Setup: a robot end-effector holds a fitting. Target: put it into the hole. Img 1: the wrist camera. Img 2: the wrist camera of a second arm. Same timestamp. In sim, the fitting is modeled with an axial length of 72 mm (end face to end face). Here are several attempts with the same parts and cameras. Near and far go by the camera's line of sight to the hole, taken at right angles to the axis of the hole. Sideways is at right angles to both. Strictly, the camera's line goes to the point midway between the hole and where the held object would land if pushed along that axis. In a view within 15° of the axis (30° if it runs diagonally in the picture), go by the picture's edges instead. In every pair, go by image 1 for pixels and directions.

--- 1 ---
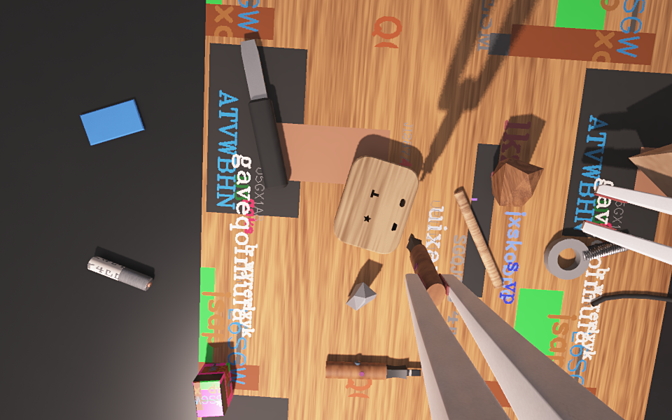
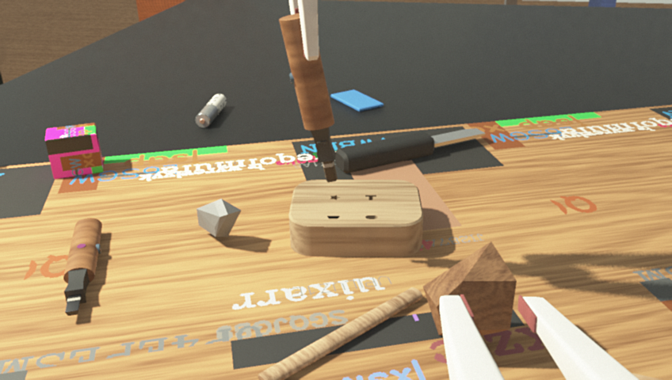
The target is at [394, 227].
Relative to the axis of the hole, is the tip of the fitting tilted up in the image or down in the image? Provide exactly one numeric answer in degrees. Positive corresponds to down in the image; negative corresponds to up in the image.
-10

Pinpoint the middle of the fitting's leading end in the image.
[411, 237]

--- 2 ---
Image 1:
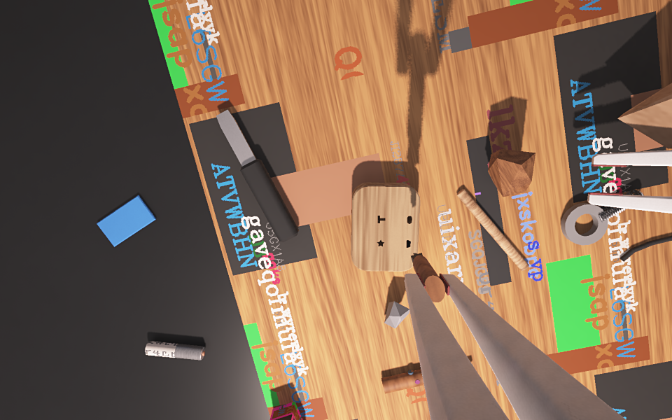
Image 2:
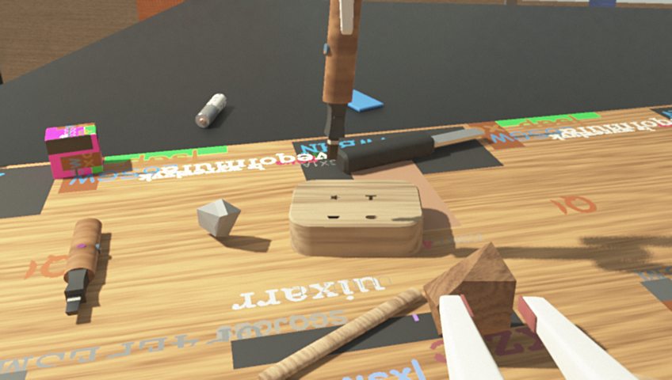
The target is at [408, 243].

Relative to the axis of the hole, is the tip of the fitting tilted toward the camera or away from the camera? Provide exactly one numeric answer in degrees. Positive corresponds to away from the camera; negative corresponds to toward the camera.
7

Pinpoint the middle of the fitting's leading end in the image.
[415, 256]
